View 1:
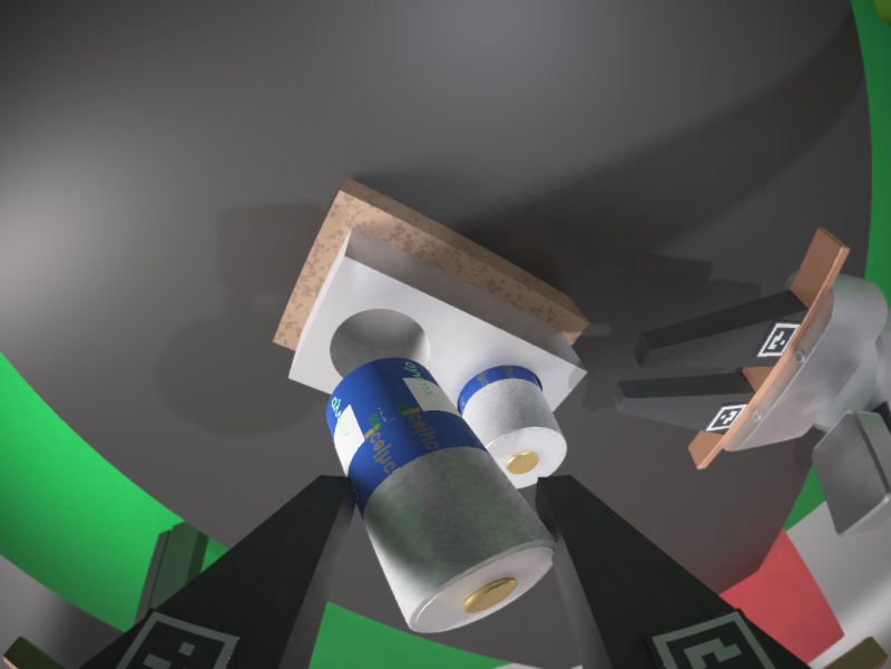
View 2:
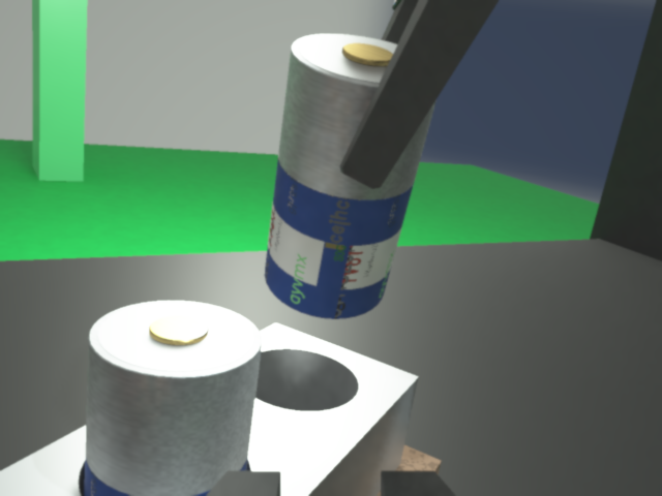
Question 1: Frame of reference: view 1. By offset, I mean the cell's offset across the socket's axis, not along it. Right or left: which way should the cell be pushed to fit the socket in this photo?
It should be pushed to the left.
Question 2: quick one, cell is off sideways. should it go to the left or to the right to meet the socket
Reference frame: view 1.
to the left
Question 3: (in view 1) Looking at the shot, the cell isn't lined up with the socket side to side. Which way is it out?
Right
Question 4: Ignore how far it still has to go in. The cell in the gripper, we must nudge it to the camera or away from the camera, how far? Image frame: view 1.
Away from the camera, 3.4 mm.
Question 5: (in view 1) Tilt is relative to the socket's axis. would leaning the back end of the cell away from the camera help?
yes
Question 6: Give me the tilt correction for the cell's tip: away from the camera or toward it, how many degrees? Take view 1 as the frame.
Toward the camera, 2°
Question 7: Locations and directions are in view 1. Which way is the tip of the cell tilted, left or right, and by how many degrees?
Left, 18 degrees
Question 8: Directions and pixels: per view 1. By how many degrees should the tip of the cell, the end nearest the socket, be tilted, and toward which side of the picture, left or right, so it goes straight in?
18° to the right
